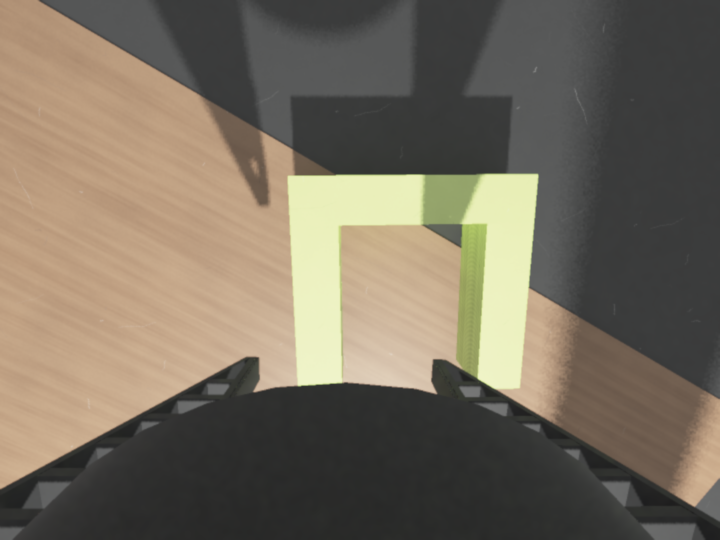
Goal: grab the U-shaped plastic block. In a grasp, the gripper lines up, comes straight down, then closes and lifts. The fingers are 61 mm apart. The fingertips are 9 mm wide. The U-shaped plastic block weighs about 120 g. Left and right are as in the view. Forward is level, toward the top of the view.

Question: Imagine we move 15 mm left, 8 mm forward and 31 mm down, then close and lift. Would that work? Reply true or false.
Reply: true
